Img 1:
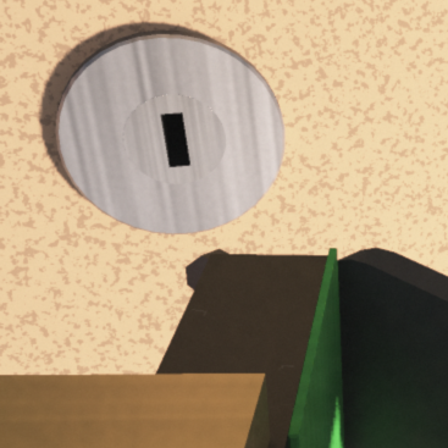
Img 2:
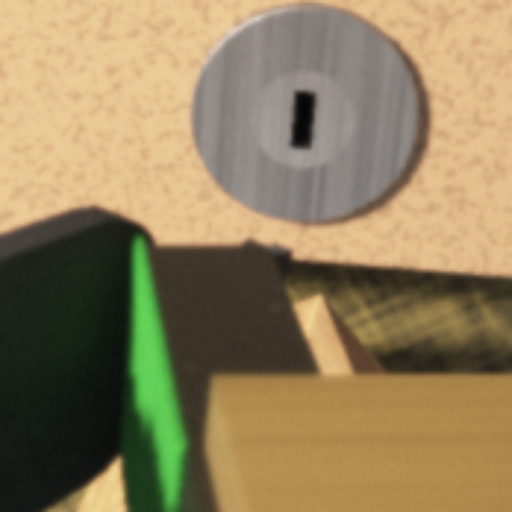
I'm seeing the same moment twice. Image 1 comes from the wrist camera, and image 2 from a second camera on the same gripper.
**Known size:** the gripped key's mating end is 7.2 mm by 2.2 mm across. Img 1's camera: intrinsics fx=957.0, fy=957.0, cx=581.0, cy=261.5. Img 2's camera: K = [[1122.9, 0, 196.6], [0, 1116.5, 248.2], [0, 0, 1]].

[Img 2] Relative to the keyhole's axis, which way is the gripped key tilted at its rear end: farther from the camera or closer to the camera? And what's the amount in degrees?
3 degrees closer
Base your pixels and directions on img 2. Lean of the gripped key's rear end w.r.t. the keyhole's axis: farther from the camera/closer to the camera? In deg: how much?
3 degrees closer
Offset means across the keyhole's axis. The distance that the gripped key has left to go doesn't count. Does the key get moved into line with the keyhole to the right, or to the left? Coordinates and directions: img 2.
right
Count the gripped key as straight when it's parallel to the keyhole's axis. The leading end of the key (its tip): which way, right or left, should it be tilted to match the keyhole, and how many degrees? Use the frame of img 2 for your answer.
Left, 33°
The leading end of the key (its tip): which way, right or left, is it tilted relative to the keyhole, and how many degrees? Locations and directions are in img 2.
Right, 33°
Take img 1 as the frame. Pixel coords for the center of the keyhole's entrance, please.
[175, 140]
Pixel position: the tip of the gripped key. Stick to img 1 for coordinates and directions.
[195, 272]
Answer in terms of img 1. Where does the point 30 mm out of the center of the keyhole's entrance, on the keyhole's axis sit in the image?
[182, 231]
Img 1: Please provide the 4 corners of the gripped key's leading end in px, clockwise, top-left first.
[185, 267], [203, 260], [204, 277], [187, 285]
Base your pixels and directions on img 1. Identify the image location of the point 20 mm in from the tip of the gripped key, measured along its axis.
[327, 343]
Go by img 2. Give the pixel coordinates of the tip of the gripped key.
[283, 256]
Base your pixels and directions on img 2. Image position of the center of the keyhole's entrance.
[303, 120]
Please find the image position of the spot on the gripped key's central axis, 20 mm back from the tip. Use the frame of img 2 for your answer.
[143, 323]
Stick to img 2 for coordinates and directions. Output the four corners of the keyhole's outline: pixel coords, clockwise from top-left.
[294, 90], [317, 91], [311, 149], [289, 148]
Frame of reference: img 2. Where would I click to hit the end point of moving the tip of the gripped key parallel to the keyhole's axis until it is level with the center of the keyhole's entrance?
[296, 119]
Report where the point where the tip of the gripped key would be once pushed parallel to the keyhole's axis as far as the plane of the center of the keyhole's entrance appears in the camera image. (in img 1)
[182, 139]
